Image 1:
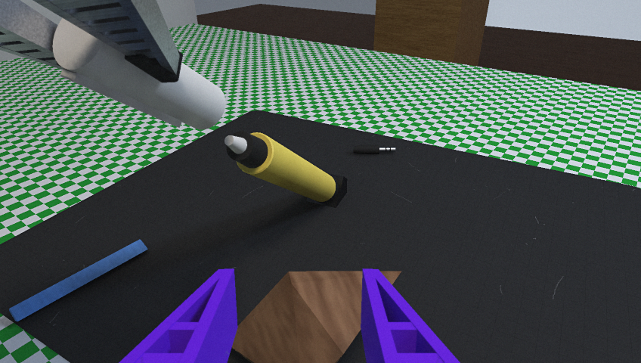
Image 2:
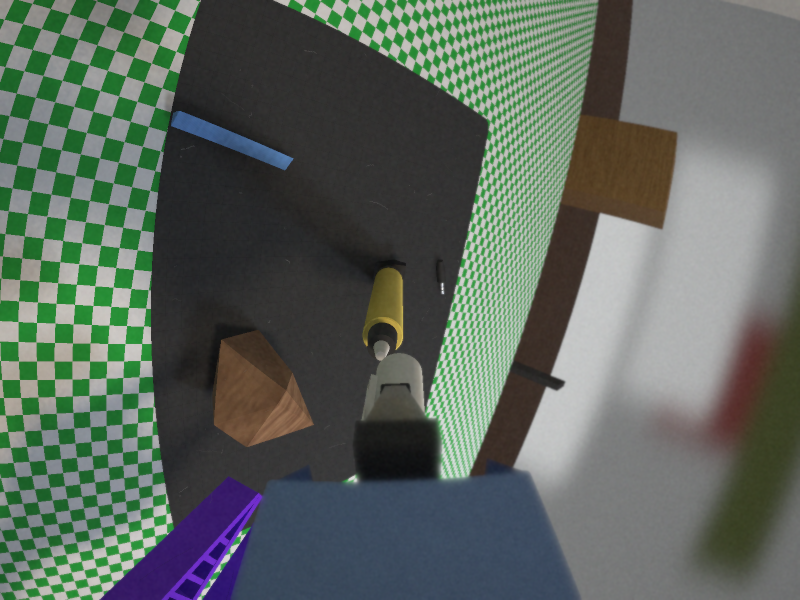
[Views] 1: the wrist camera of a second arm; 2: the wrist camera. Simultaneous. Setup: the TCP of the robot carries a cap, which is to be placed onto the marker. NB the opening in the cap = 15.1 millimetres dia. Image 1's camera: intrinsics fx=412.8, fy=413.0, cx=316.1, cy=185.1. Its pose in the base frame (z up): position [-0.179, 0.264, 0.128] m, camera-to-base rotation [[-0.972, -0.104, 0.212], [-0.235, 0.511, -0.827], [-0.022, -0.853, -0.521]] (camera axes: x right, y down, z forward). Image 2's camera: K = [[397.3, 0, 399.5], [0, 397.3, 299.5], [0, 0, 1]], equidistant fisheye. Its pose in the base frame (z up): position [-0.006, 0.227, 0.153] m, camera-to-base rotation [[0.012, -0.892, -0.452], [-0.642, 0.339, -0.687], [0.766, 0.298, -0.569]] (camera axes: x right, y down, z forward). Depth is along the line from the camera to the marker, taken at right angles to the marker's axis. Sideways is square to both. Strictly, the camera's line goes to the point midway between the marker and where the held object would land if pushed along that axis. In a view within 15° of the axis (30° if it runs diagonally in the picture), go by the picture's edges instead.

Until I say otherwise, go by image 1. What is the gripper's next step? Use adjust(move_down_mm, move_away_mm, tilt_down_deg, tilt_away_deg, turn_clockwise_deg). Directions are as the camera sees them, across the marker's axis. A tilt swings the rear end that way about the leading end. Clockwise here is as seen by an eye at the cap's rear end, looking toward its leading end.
adjust(7.1, -4.3, -1, 0, 0)
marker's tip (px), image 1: (229, 140)
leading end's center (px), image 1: (205, 106)
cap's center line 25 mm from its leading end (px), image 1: (159, 81)
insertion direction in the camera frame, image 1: [0.33, 0.17, 0.93]
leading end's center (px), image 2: (399, 373)
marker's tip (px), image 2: (380, 356)
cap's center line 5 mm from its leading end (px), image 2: (399, 379)
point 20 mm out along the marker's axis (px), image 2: (378, 379)
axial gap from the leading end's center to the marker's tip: 1.73 cm
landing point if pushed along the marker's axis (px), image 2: (399, 353)
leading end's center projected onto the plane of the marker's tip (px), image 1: (229, 121)
